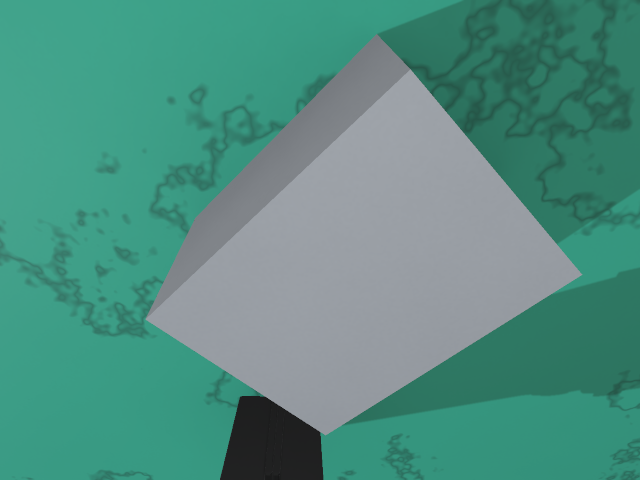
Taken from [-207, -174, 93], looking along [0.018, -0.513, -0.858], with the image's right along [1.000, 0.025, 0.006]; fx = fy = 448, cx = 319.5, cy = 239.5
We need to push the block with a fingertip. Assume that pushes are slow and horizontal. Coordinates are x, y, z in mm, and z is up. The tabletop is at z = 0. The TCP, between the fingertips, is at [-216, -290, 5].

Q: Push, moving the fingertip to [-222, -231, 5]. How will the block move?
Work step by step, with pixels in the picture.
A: The push goes from [280, 421] to [248, 253].
In the picture, it goes mostly up.
The center of mass is at [350, 240]. Projected to the push's height, it's at [346, 210].
The push's line passes left of the center of mass.
Pushing up, left of the center of mass, turns it clockwise.
Answer: It slides, and turns clockwise by about 15° (seen from above).
